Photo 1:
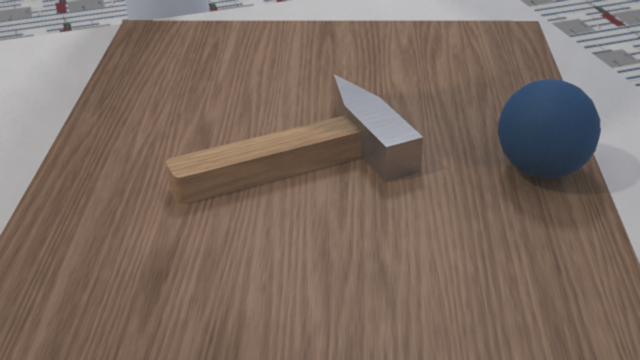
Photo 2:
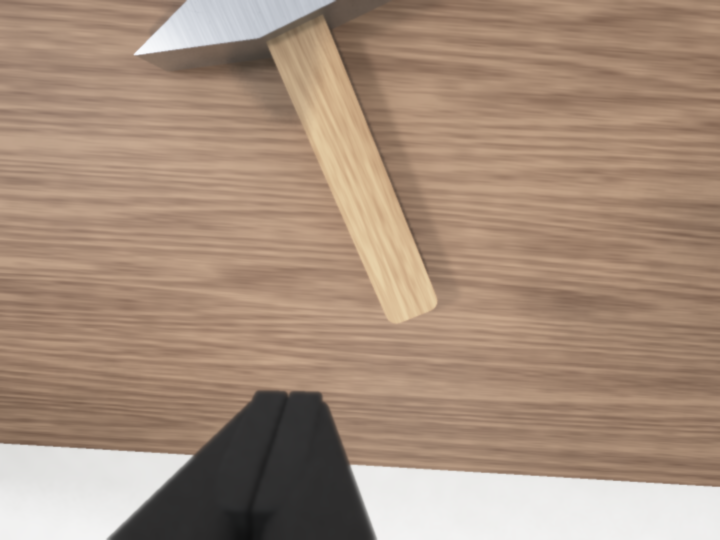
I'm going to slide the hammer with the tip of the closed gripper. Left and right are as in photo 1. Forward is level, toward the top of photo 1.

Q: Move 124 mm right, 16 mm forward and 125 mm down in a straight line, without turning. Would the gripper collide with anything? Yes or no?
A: Yes
